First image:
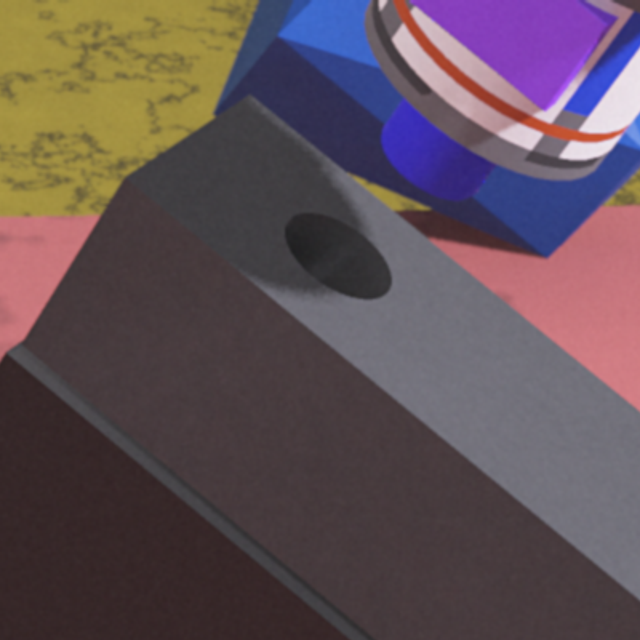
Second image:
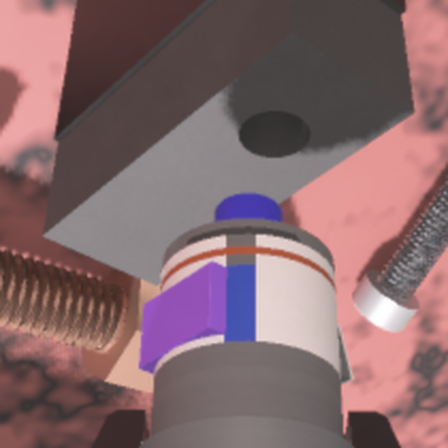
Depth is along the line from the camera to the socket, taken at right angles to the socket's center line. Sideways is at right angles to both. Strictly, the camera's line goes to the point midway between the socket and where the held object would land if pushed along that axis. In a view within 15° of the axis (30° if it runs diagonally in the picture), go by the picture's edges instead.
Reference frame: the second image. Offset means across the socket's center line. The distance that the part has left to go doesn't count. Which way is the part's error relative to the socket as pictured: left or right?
Left
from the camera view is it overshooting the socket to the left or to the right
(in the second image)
to the left
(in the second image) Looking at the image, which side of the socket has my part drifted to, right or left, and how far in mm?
Left, 3 mm
